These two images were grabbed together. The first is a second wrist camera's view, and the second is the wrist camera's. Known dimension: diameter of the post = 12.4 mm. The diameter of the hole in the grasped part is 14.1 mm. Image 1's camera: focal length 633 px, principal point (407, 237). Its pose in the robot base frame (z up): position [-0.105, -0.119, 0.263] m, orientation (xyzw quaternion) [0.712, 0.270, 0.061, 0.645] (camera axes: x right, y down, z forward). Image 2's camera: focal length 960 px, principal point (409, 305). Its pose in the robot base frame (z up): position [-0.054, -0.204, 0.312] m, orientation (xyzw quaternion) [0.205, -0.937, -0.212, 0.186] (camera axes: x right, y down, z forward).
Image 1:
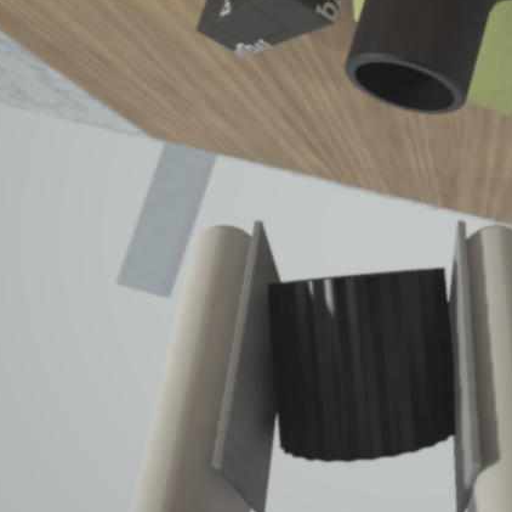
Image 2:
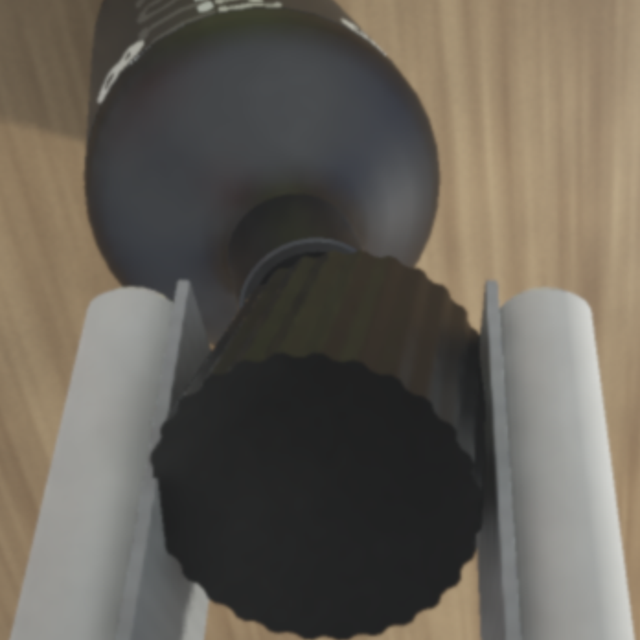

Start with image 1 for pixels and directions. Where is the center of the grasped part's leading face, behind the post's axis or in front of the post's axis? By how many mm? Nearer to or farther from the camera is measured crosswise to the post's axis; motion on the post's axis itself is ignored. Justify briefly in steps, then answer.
Image 1: leading end at (356, 275), post at (404, 87)
Image 2: leading end at (355, 374), post at (311, 304)
Let g be the gap along the axis, d the offset away from image 1's camera, and s the offset to the right in image 1
s ≈ 0.6 mm
In image 1 it looks 19.0 mm out along the axis: 0.93 g + 0.37 d = 19.0
In image 2 it looks 5.5 mm out along the axis: 0.5 g - 0.81 d - 0.31 s = 5.5
Solving: g = 18.6 mm, d = 4.5 mm
Answer: 4.5 mm behind
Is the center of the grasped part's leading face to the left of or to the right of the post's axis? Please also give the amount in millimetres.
0.6 mm right
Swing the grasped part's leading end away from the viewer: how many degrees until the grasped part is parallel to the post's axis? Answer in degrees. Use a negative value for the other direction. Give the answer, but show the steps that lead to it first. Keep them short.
If it were straight, the grasped part would be seen about 85° from end-on
It's seen about 91° from end-on
Its tail end leans 91 - 85 = 6° away from the viewer, so its leading end points toward the viewer
Answer: +6
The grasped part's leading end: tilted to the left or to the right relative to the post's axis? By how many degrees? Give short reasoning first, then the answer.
Leading end at (356, 275)
10 mm back along its center line: (365, 374)
If it were straight, that would be at (328, 373)
The difference has a component of 35.9 px to the right
At about 10.05 px/mm, that's 35.9 / 10.05 = 3.6 mm
Its tail end leans asin(3.6 / 10) = 21° that way, so its leading end points to the left
Answer: 21° left
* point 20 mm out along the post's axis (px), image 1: (348, 283)
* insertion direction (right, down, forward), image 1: [0.26, -0.95, 0.16]
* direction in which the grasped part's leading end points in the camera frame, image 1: [-0.09, -1.00, 0.04]
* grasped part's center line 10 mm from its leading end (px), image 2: (331, 450)
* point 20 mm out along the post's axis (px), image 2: (362, 441)
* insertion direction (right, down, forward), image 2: [-0.26, -0.47, 0.84]
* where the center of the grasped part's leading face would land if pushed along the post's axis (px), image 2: (308, 256)
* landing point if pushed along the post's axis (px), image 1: (405, 105)
